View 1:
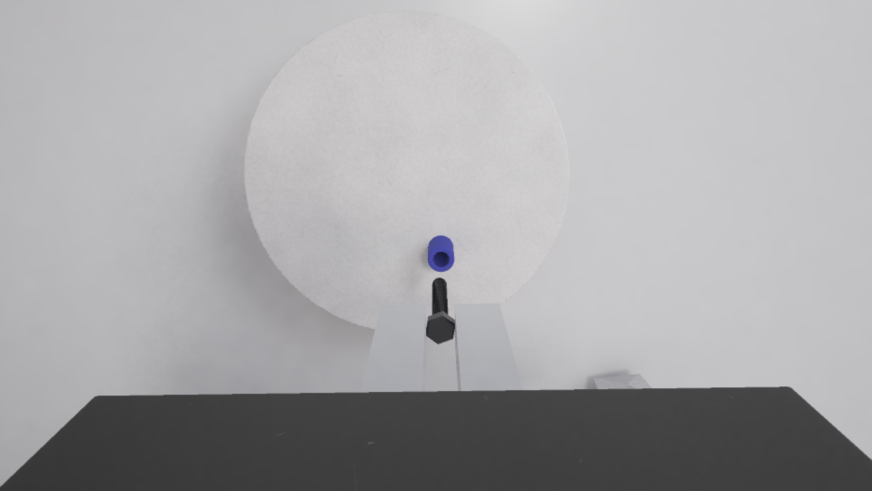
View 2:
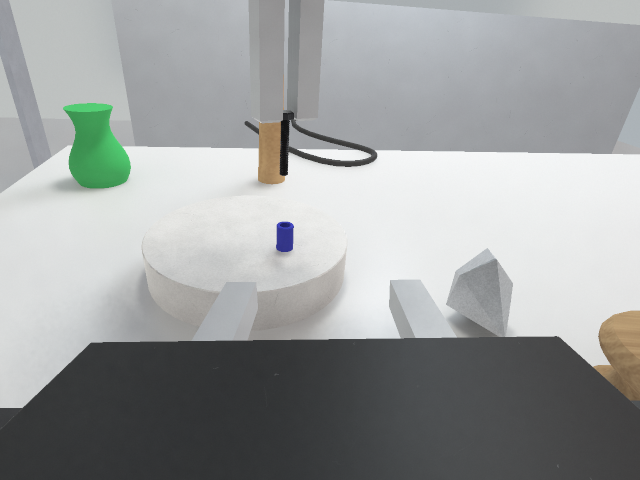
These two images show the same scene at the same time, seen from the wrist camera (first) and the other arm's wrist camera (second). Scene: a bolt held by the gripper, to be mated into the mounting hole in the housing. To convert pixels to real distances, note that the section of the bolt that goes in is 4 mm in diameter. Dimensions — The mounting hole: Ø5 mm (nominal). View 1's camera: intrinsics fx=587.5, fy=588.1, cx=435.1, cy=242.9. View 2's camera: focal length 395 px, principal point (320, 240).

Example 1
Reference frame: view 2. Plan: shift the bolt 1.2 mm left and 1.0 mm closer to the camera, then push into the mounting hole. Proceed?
Not yet. That move goes the wrong way. Move the bolt 1.2 mm right and 1.0 mm closer to the camera. Then guide it straight in.
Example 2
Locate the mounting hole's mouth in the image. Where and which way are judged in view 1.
(441, 259)
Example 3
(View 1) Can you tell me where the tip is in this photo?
(439, 283)
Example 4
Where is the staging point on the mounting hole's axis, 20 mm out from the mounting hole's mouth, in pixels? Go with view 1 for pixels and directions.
(441, 282)
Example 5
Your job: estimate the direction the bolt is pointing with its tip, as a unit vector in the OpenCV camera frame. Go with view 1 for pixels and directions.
[0.00, -0.31, 0.95]
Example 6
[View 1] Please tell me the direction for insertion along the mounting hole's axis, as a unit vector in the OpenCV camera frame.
[0.00, -0.28, 0.96]
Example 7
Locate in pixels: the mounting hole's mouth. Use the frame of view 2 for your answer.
(285, 224)
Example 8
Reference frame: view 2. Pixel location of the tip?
(283, 174)
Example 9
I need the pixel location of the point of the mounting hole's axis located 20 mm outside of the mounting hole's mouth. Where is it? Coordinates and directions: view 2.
(285, 185)
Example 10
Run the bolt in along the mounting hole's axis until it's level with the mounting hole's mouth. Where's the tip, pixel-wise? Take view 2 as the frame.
(282, 223)
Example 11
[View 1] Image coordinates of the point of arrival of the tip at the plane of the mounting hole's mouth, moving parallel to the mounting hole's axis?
(439, 255)
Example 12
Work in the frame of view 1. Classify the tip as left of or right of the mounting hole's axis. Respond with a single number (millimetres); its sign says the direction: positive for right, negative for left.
-0.6
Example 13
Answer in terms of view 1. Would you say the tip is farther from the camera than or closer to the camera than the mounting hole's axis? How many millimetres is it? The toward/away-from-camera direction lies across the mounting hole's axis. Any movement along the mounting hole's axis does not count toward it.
Closer, 1.4 mm
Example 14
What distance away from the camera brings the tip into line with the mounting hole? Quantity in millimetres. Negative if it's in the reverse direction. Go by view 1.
1.4
